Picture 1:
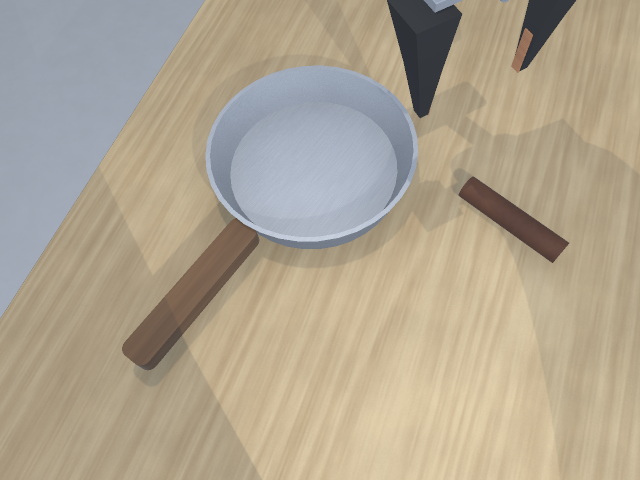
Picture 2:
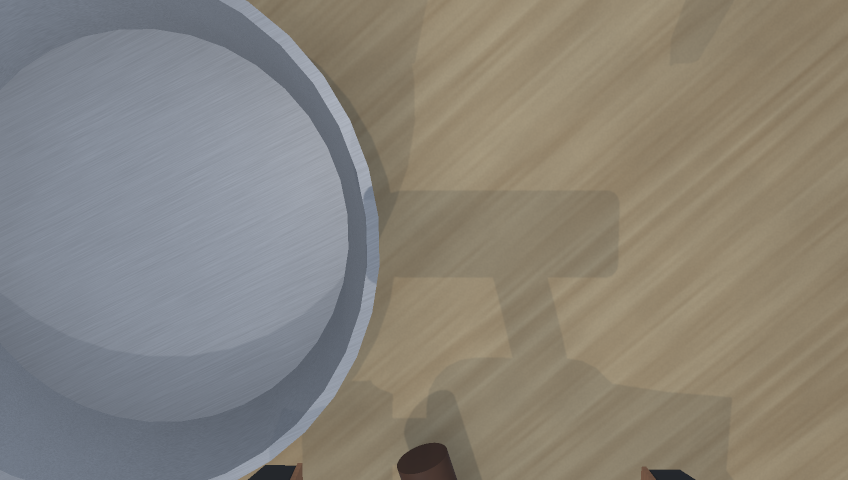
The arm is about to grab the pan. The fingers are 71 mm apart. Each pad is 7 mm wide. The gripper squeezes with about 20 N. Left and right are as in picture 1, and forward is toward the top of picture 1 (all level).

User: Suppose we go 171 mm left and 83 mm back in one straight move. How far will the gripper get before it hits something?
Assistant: All the way
